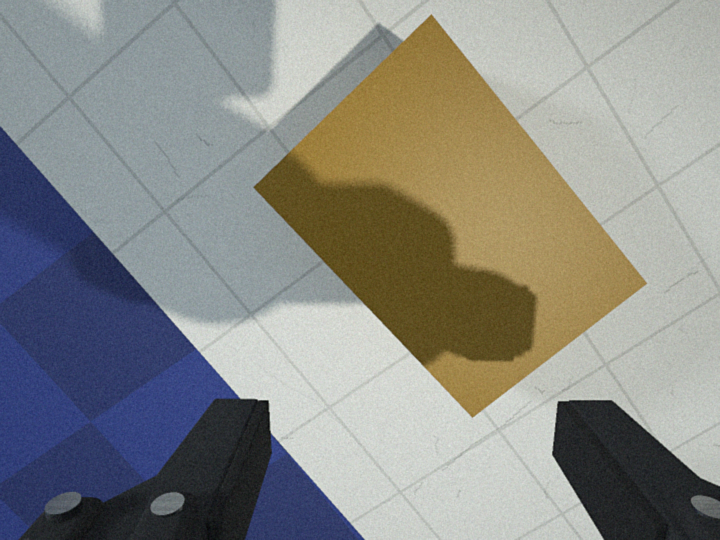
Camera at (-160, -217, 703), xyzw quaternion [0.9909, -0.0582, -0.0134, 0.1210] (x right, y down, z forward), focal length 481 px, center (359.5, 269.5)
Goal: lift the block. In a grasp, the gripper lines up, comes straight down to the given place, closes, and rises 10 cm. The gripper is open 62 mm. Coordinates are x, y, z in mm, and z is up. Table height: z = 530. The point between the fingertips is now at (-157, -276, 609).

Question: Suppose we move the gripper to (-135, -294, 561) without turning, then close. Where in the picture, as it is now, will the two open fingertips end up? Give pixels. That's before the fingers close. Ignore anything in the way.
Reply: (373, 384) and (566, 385)

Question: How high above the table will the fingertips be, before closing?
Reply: 31 mm

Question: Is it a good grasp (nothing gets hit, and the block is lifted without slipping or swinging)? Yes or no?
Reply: No

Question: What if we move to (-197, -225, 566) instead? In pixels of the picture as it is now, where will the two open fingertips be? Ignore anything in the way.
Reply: (130, 197) and (348, 197)
